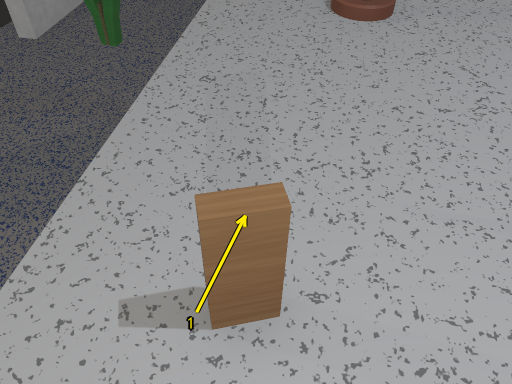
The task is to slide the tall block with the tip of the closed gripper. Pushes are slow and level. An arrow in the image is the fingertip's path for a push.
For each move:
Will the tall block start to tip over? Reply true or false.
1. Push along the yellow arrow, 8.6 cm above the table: true
